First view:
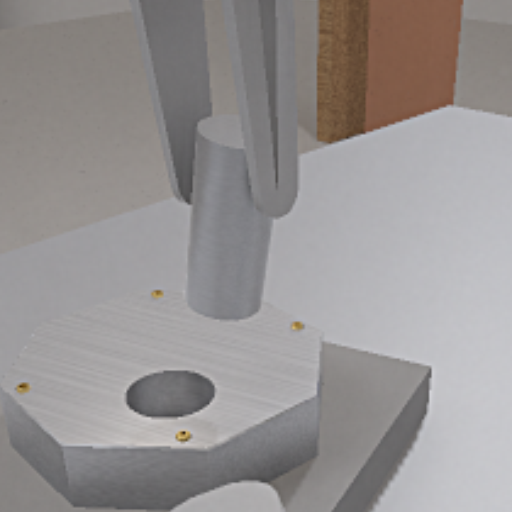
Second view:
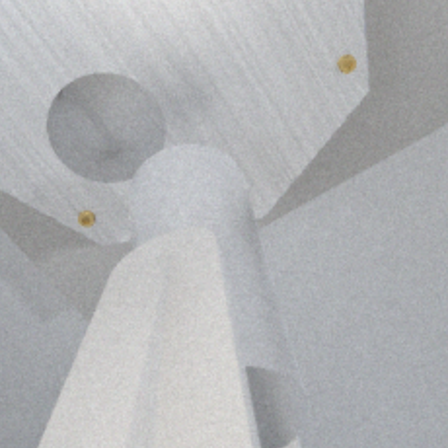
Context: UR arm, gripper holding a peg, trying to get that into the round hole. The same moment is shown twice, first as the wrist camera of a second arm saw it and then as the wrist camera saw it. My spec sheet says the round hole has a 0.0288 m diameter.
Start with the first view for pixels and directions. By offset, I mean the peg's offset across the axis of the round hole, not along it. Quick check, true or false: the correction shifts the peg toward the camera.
True

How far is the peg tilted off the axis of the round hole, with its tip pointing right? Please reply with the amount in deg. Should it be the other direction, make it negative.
-8

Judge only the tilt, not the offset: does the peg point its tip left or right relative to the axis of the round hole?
Left

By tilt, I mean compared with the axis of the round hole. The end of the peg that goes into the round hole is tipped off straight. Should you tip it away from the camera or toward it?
toward

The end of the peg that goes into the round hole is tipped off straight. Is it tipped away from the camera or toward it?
away

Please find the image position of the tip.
(223, 298)

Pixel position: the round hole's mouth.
(170, 393)

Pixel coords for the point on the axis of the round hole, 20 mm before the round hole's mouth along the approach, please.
(165, 338)

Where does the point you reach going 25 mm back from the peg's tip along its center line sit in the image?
(231, 226)

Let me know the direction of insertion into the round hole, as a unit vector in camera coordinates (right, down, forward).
[0.01, 0.84, 0.54]

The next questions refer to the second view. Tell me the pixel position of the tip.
(188, 193)

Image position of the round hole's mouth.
(107, 130)

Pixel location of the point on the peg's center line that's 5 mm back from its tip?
(190, 208)

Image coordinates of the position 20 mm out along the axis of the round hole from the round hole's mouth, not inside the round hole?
(97, 164)

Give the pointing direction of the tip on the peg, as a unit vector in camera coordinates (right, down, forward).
[-0.15, -0.57, 0.81]

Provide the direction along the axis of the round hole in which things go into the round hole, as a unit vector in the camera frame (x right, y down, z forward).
[-0.08, -0.43, 0.90]

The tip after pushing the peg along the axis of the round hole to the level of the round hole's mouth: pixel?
(186, 139)

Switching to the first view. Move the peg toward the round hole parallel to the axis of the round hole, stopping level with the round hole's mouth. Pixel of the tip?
(227, 380)
